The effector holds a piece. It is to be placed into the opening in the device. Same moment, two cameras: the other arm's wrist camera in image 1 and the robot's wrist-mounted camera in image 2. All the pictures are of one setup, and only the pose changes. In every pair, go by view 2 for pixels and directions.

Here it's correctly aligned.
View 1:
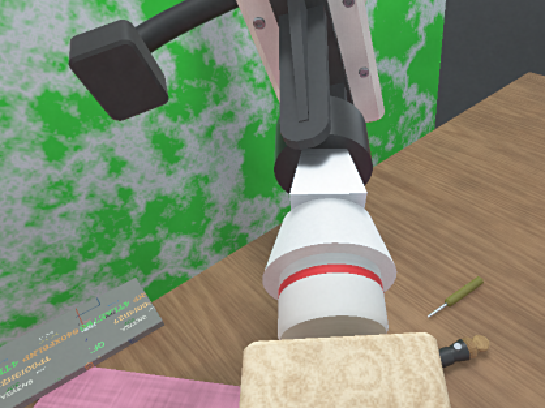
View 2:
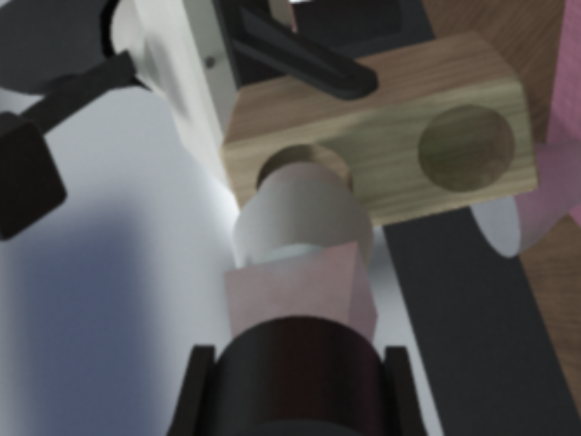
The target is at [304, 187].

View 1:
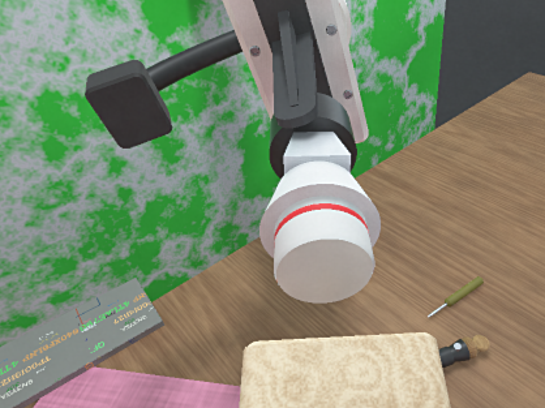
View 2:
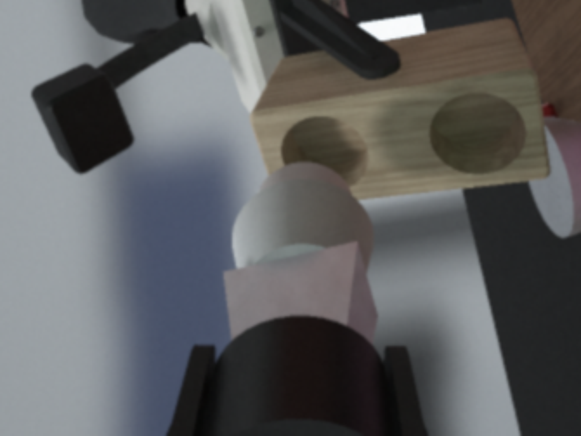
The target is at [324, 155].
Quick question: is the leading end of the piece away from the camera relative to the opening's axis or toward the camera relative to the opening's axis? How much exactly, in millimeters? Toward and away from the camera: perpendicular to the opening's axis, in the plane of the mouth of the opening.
toward, 0.5 mm
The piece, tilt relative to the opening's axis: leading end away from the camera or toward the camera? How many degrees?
away, 6.4°

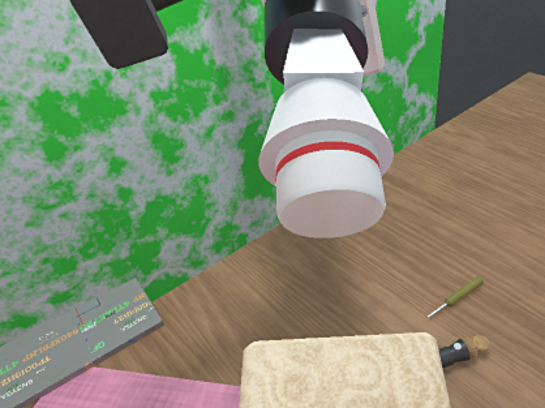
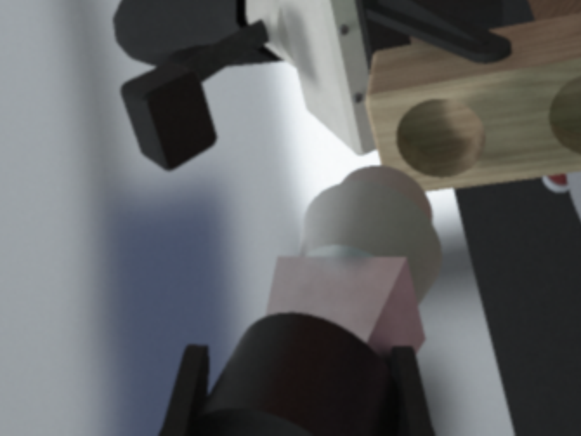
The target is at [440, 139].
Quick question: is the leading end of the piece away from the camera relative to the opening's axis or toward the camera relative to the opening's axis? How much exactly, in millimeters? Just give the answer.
away, 3.5 mm

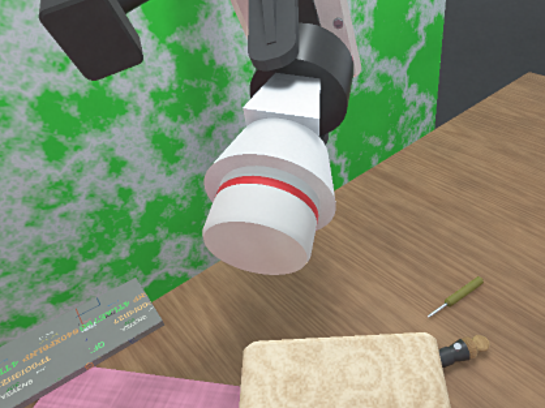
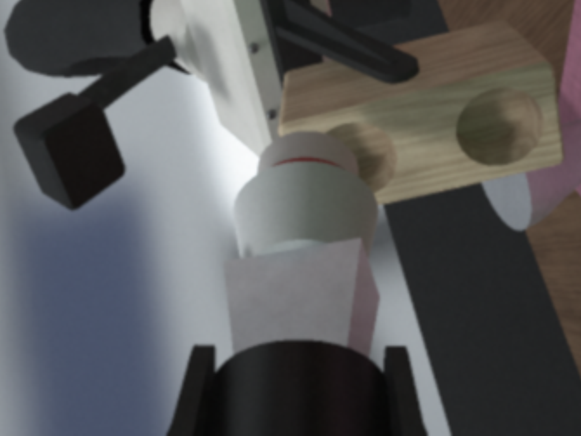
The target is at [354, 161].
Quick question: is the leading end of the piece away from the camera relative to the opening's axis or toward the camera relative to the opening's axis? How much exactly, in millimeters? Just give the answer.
toward, 16.4 mm
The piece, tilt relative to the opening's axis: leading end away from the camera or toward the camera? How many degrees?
toward, 11.8°

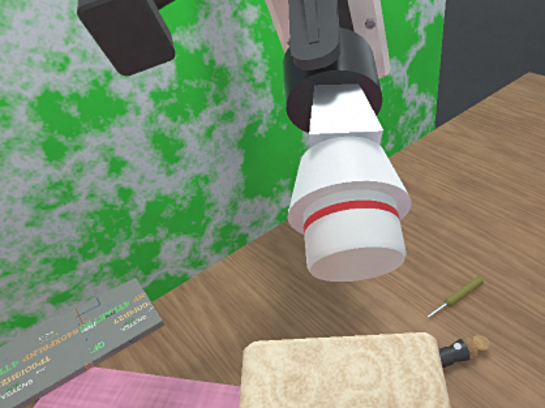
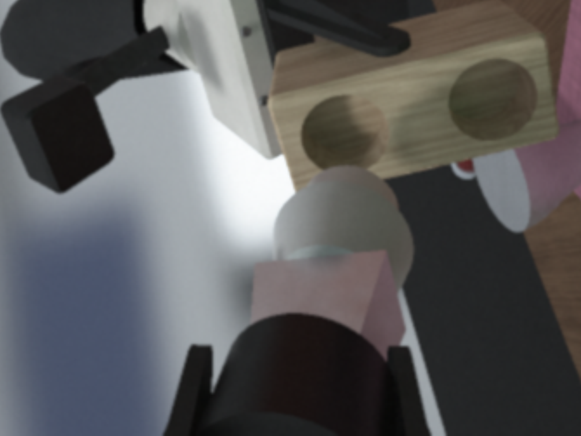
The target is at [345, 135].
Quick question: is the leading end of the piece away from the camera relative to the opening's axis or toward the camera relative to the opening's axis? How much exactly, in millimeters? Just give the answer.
away, 7.7 mm
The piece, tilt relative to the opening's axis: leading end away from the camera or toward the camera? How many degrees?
away, 1.9°
